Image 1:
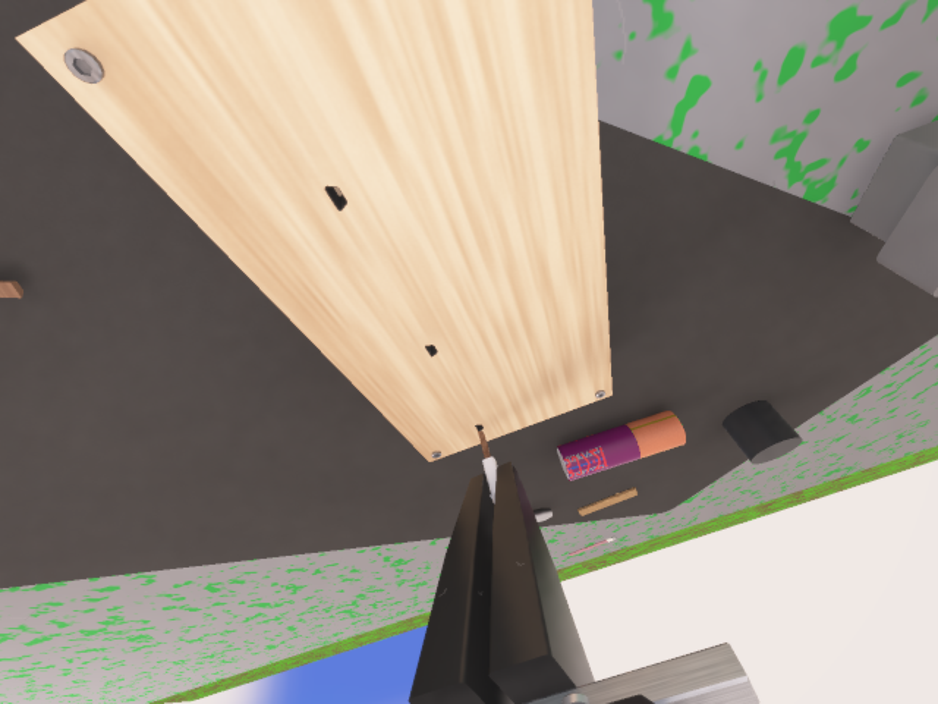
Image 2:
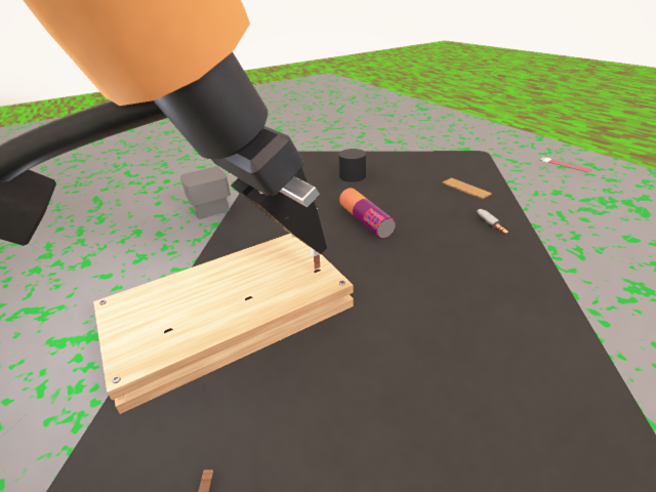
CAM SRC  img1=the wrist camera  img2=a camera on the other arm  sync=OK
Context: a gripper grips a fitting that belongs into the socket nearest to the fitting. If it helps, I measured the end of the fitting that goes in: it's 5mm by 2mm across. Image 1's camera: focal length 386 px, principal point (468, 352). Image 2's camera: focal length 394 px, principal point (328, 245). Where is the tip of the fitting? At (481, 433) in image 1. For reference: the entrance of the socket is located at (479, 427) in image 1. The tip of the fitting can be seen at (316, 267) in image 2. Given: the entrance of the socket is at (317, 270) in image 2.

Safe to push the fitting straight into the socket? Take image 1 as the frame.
Yes. It's lined up and straight, so push it straight in.
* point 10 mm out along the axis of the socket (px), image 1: (485, 448)
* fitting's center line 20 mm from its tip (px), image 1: (493, 478)
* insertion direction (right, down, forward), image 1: [-0.22, -0.71, 0.67]
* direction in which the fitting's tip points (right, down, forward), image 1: [-0.22, -0.71, 0.67]
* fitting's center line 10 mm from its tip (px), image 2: (316, 256)
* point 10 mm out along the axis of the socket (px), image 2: (316, 259)
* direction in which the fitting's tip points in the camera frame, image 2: [0.05, 0.82, 0.57]
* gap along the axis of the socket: 3 mm
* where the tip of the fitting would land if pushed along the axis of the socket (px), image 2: (317, 270)
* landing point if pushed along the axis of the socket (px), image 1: (479, 427)
